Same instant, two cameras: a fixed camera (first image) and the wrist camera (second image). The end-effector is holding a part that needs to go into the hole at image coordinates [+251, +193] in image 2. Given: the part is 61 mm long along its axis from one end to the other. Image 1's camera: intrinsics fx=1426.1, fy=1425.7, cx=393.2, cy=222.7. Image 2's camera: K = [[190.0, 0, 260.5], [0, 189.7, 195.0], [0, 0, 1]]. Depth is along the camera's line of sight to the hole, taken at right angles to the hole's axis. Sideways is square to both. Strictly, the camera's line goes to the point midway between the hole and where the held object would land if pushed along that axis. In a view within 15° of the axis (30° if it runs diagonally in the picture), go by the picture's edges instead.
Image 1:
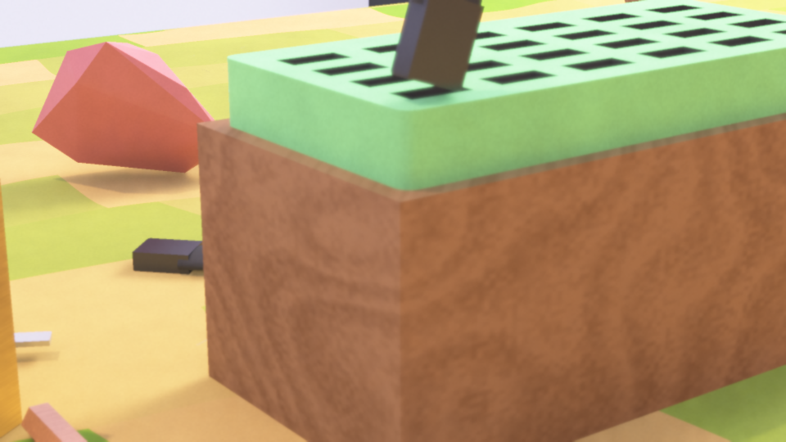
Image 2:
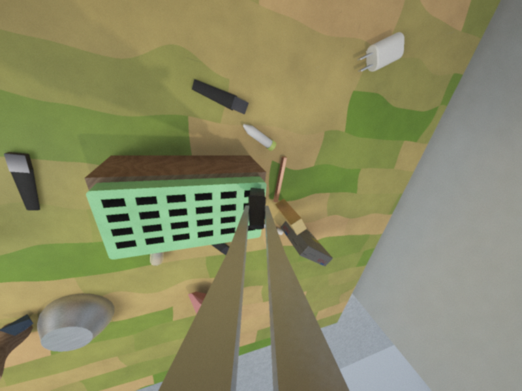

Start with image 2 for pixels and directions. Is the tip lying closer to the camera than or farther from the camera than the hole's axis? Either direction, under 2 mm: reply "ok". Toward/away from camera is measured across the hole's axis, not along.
ok
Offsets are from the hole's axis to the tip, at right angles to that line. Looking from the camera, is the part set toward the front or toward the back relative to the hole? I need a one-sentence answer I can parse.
It is set toward the front.
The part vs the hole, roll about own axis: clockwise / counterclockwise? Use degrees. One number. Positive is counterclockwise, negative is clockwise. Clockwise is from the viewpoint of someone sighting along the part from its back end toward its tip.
-1
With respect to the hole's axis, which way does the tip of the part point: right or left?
Right
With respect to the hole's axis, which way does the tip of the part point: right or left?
Right
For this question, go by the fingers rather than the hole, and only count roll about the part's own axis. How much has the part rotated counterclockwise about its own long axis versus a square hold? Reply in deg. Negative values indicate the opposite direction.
-5
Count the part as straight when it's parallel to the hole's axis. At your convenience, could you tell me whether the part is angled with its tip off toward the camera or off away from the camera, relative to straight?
Away
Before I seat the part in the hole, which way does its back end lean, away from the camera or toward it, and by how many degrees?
Toward the camera, by 11 degrees.
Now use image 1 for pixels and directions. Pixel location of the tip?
(425, 83)
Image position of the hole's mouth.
(431, 91)
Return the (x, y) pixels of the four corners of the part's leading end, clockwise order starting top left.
(391, 74), (442, 87), (459, 92), (408, 79)
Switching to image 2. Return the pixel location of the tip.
(257, 190)
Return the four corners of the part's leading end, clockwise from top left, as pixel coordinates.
(250, 187), (264, 188), (263, 193), (250, 192)
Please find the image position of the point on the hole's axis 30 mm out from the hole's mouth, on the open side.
(261, 208)
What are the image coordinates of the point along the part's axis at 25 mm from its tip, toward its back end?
(257, 202)
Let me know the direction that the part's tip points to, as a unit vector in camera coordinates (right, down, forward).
[-0.01, -0.44, 0.90]
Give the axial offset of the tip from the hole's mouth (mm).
2.9
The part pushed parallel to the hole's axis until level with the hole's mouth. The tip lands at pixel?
(256, 189)
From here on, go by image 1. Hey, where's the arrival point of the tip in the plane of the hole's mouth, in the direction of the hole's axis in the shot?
(425, 97)
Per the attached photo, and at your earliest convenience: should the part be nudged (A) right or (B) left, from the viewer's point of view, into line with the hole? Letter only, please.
A
